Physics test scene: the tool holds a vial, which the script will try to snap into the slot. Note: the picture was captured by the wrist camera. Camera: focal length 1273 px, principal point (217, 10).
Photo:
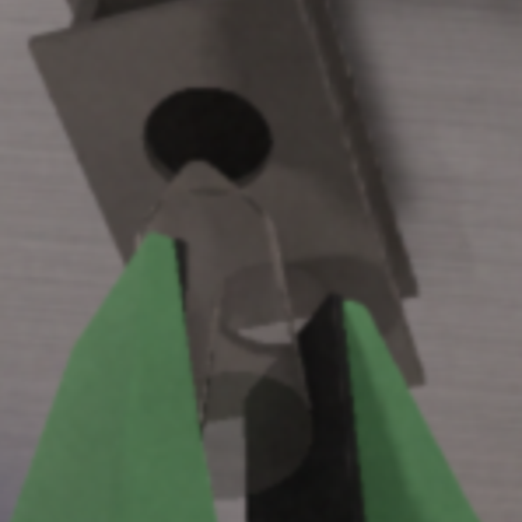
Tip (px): (197, 174)
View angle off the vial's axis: 34°
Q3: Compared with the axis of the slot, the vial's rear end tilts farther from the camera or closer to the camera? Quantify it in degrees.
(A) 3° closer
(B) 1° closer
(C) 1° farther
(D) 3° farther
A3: A
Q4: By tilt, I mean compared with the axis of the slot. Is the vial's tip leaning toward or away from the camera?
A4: It's leaning away from the camera.
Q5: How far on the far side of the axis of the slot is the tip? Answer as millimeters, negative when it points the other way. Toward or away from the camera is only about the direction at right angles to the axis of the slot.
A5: -1
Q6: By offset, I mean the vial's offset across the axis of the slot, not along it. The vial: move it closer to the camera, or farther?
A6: Farther
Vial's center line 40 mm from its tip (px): (228, 436)
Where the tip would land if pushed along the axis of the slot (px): (204, 134)
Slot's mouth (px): (207, 142)
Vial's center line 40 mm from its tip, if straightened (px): (150, 443)
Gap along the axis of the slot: 8 mm
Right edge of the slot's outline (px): (271, 153)
